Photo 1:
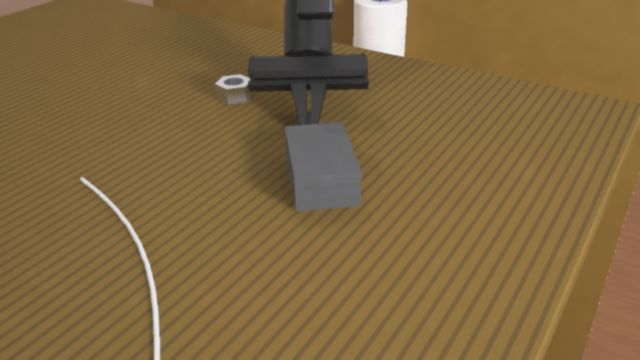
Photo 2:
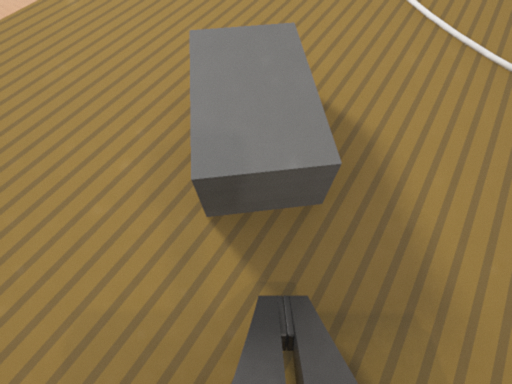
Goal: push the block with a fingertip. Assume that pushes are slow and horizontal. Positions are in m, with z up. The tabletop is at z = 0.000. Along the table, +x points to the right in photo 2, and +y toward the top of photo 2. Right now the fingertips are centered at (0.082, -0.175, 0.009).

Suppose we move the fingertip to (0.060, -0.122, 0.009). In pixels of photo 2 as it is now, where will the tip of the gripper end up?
(229, 185)

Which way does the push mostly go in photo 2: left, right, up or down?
up

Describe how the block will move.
It slides, and turns clockwise by about 10° (seen from above).

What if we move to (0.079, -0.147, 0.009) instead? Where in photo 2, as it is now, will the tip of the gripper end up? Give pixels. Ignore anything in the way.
(271, 235)
